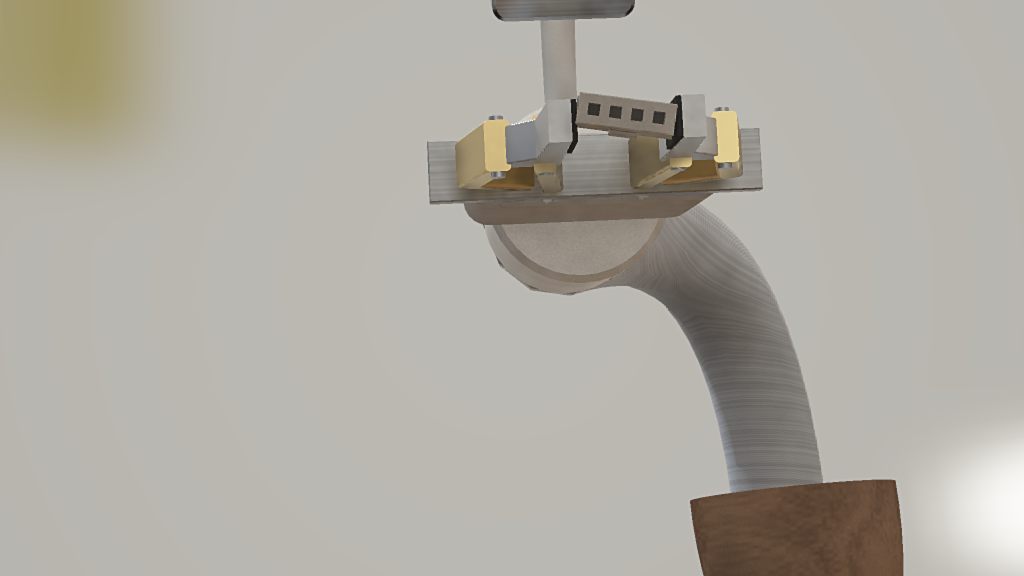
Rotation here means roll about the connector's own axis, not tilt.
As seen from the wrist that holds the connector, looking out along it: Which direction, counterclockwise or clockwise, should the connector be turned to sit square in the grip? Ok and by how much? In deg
clockwise, 10°
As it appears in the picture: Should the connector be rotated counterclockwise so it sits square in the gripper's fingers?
yes
